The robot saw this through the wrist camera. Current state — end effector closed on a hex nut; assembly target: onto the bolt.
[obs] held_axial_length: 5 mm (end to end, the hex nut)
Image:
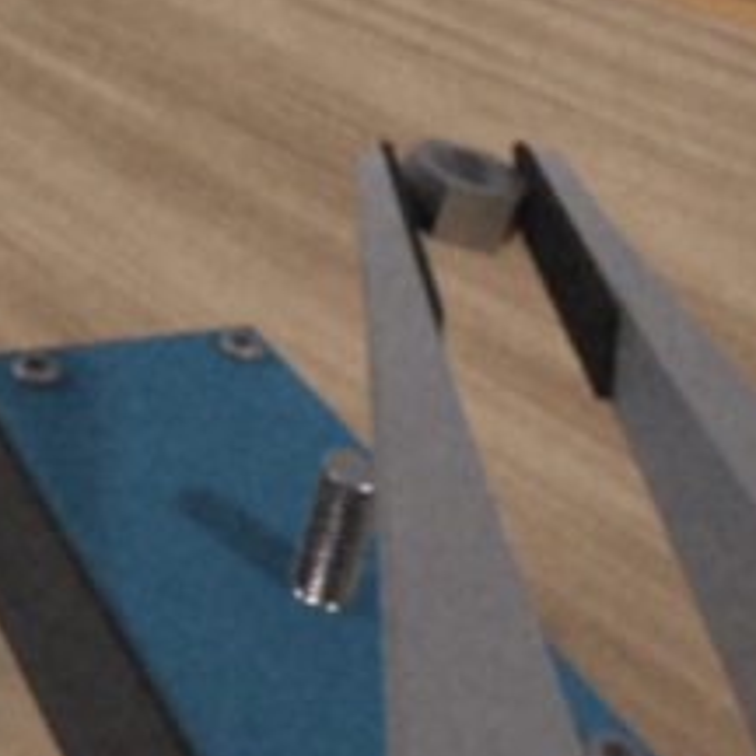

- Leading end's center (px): (452, 222)
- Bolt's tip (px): (355, 467)
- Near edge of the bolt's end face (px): (349, 485)
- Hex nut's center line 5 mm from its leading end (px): (469, 168)
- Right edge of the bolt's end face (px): (386, 479)
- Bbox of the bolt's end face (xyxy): [323, 446, 386, 489]
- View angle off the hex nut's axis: 68 deg
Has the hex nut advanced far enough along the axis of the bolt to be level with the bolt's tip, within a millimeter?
No
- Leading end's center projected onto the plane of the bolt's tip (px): (373, 483)
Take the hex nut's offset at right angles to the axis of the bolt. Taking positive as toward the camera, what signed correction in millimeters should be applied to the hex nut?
-1.3 mm
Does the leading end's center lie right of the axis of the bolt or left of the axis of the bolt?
Right
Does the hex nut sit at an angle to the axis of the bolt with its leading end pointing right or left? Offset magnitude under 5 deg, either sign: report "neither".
neither
